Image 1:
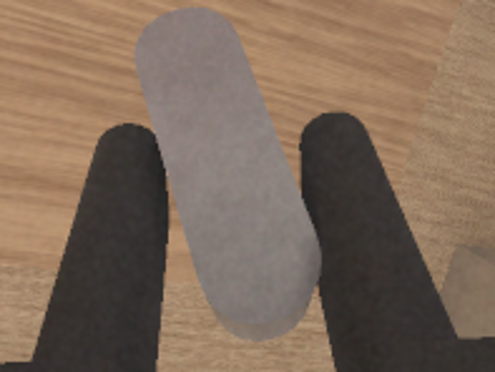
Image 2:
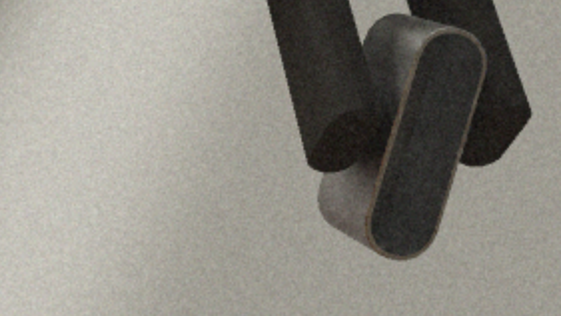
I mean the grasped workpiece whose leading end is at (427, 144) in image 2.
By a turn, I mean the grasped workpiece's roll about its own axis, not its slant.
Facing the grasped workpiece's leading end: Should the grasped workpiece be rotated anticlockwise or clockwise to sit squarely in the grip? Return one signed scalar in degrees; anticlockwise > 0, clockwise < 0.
16
